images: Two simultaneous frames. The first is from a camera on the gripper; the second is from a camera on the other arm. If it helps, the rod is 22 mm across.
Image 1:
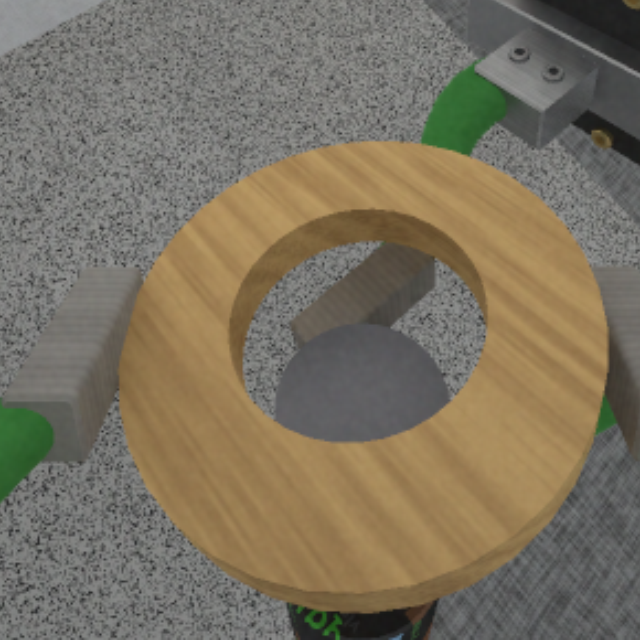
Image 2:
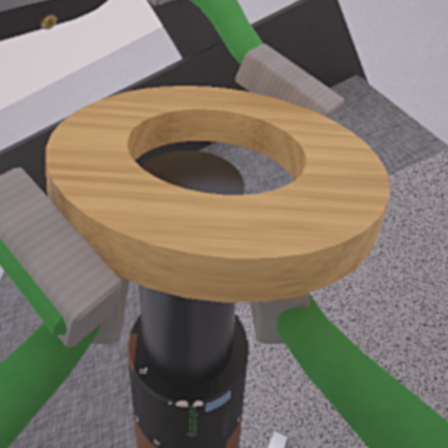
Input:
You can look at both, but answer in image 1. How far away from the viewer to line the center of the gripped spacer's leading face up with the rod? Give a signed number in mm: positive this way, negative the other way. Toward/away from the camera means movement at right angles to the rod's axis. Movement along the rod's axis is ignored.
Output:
-6.1
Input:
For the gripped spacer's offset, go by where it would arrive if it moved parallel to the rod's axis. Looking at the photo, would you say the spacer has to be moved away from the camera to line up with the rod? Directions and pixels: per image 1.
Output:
No
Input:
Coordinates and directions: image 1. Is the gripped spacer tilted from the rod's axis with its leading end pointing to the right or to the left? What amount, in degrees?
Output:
Right, 7.3 degrees
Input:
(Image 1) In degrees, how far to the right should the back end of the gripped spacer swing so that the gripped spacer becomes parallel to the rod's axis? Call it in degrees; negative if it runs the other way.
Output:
+7.3
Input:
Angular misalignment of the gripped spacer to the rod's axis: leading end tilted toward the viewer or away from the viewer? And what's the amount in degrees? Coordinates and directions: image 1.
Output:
Away, 0.6 degrees
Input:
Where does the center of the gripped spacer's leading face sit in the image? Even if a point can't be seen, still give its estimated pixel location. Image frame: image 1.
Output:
[363, 341]
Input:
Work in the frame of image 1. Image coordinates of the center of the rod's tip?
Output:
[362, 401]
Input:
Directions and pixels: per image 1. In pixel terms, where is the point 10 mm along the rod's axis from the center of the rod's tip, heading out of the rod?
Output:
[362, 360]
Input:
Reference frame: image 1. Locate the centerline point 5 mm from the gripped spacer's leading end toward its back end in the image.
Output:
[358, 320]
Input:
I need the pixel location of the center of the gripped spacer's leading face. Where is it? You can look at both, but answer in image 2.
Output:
[212, 180]
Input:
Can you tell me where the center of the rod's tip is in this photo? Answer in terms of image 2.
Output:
[188, 182]
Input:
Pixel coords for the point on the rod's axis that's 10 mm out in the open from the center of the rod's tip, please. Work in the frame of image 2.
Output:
[188, 139]
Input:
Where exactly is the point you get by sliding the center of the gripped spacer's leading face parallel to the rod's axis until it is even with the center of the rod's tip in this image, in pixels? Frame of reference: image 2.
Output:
[211, 196]
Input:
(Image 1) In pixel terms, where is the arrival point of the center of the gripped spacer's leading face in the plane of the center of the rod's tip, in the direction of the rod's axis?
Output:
[363, 356]
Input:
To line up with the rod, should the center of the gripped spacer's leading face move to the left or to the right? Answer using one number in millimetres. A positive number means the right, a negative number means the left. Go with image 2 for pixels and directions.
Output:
-4.6
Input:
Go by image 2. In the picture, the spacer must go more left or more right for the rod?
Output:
More left
